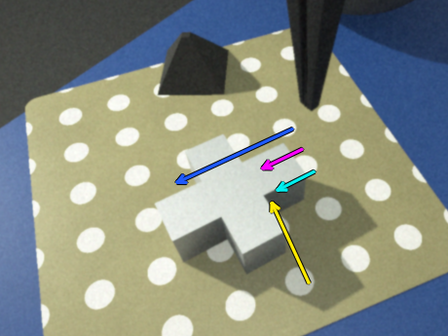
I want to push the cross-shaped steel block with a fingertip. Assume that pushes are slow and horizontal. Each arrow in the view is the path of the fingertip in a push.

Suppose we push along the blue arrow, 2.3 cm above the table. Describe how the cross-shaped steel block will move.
It slides, and turns counterclockwise by about 45° (seen from above).

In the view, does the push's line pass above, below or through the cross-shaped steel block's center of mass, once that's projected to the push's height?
Above it

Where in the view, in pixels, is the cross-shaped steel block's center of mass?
(234, 201)

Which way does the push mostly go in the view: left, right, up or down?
left

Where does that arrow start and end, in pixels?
From (292, 129) to (177, 182)
